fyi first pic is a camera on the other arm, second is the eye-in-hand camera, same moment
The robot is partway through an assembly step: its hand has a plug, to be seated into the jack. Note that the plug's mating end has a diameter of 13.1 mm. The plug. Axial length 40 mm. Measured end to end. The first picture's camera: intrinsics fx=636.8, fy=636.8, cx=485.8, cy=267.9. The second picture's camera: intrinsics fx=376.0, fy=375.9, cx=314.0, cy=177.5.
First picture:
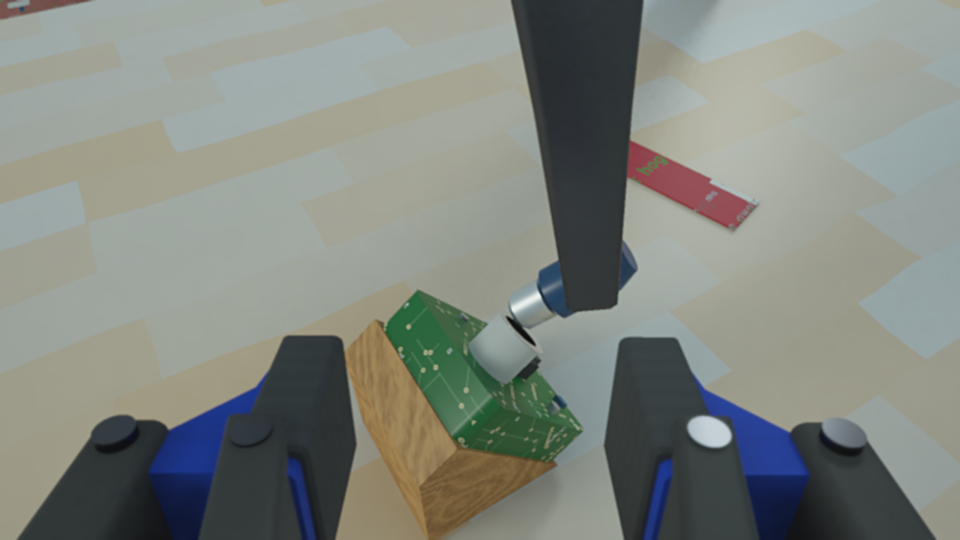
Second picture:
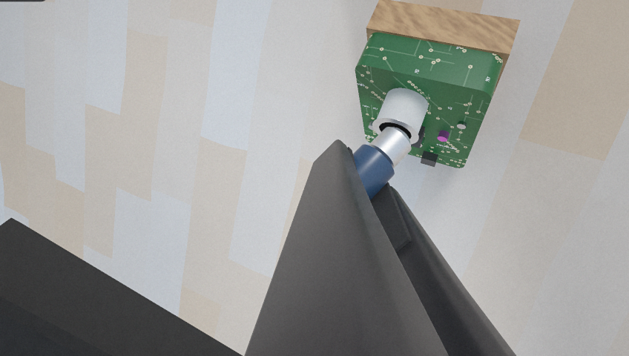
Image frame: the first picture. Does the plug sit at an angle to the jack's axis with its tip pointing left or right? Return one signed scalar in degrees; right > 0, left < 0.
-16
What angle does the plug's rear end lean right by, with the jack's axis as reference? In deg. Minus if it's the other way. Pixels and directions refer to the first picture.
16
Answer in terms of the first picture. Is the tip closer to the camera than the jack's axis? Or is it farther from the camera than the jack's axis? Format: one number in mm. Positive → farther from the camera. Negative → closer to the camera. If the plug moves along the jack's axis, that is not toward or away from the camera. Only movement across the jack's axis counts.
-2
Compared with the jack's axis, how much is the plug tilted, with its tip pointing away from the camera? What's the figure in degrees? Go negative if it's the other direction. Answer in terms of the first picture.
14
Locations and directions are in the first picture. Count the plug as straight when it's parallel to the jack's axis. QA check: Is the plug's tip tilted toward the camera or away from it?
The tip is tilted 14° away from the camera.
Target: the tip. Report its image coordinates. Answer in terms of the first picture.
(516,313)
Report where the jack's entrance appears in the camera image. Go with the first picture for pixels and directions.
(520,331)
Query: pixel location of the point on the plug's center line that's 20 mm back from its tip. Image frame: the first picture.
(570,284)
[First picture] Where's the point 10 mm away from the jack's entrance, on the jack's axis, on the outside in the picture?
(542,309)
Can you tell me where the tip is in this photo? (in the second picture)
(400,136)
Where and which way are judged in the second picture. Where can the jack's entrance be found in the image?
(395,131)
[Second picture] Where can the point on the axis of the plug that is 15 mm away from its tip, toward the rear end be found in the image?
(375,162)
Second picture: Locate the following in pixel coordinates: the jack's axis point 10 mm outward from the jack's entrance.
(386,152)
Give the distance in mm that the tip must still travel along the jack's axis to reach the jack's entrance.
3 mm
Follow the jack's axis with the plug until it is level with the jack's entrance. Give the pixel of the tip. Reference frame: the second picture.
(403,129)
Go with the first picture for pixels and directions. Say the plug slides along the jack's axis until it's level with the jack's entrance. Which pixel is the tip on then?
(509,320)
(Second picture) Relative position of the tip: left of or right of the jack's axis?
right
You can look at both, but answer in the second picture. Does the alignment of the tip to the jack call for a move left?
yes
